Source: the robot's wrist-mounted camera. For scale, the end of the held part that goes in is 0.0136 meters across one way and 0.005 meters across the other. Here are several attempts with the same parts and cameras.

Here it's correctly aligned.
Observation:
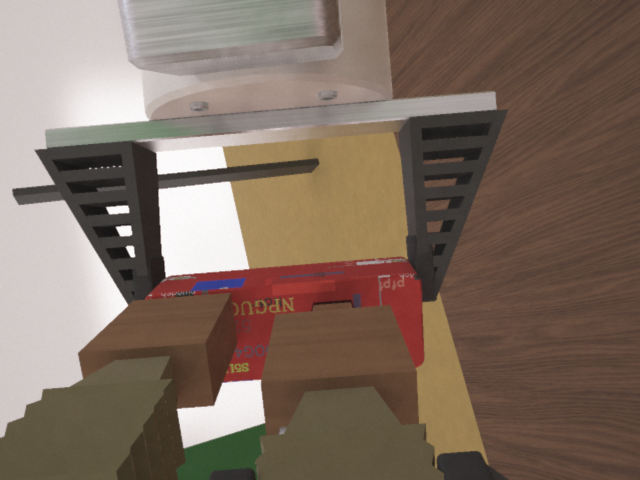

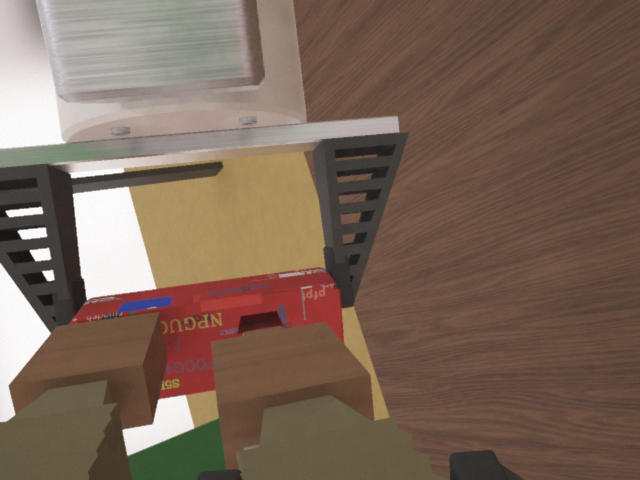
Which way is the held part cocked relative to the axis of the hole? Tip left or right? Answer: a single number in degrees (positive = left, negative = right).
4
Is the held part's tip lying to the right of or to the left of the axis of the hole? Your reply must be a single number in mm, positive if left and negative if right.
0
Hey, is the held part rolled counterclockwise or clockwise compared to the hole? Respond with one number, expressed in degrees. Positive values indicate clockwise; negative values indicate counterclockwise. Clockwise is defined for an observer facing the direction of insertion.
0
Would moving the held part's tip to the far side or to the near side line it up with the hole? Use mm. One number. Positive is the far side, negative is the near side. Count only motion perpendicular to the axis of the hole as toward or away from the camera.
0
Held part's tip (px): [263, 337]
